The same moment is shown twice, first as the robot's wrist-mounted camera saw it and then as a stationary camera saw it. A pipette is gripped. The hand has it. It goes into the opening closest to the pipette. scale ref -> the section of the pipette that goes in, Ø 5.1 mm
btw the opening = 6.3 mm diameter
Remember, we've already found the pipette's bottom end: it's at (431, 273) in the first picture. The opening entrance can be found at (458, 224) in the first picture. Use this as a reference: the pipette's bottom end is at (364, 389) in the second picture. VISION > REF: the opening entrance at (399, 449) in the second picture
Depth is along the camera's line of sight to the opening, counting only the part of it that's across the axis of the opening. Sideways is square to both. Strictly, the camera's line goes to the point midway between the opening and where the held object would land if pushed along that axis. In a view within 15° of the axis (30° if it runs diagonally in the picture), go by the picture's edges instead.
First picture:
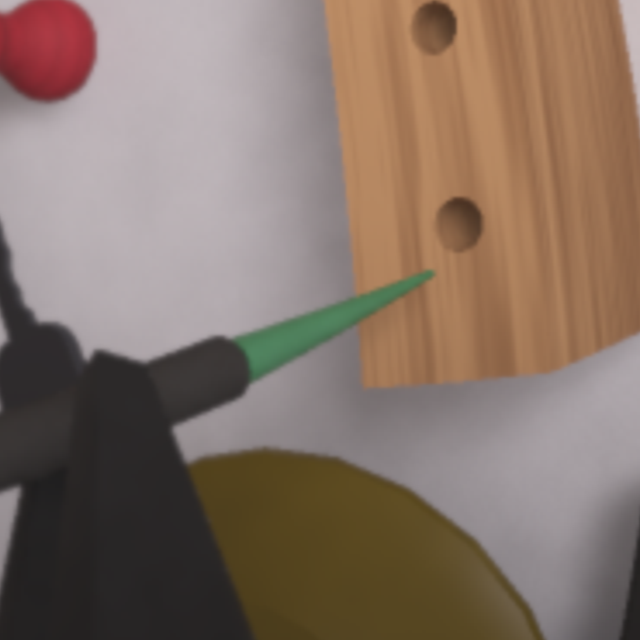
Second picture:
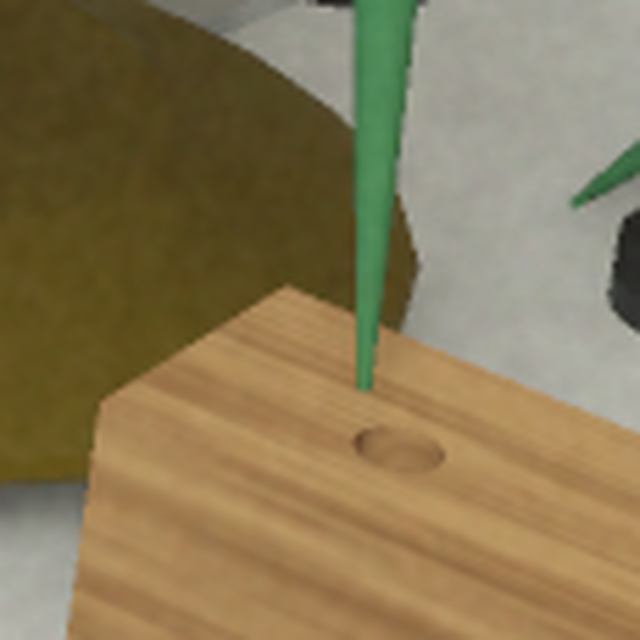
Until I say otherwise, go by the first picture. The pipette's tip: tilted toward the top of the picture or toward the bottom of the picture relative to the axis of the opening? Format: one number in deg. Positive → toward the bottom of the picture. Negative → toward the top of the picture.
-10
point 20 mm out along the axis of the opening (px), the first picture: (362, 238)

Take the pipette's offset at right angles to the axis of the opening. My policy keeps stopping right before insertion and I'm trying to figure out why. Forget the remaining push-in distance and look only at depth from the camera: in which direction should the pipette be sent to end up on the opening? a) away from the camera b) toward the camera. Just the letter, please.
b

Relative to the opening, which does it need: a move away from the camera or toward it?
toward

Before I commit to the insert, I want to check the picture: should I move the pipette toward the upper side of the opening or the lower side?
Move it toward the upper side in the picture.

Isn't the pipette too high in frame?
No
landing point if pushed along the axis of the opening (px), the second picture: (361, 405)
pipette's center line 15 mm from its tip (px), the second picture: (375, 176)
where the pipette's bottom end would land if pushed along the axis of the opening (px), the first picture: (436, 272)

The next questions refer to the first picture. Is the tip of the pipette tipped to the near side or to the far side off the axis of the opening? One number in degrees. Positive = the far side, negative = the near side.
-7

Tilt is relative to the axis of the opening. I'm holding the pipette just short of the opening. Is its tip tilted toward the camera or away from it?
Toward the camera.
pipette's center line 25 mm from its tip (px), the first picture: (285, 341)

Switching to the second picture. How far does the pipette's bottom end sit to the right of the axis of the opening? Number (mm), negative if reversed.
-3.0

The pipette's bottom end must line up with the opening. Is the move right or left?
right
